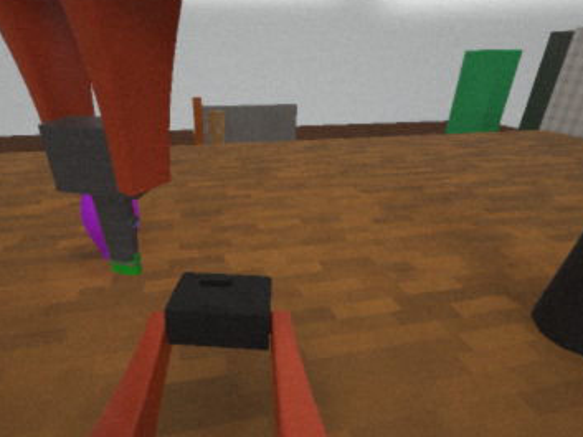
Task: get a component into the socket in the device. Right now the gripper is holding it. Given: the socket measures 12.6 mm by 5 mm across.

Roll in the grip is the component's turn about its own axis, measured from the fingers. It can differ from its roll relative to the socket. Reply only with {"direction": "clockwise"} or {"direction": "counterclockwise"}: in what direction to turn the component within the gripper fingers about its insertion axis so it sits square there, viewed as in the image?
{"direction": "clockwise"}
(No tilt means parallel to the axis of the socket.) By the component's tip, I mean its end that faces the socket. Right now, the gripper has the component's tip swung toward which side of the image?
Right
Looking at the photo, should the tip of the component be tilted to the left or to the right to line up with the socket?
To the left.
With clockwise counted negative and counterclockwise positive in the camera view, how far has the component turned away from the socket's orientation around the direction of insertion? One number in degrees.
-8°
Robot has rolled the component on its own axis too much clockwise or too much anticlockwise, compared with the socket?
clockwise
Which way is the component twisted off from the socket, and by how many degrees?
Clockwise, 8°
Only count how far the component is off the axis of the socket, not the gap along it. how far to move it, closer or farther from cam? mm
closer, 12.4 mm
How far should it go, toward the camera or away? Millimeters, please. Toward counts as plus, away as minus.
+12.4 mm
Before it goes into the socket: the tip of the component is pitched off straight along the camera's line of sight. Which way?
Away from the lens
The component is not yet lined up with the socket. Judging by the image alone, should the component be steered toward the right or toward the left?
Toward the right
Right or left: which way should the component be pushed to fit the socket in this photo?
It should be pushed to the right.
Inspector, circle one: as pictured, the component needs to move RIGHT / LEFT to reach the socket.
Right
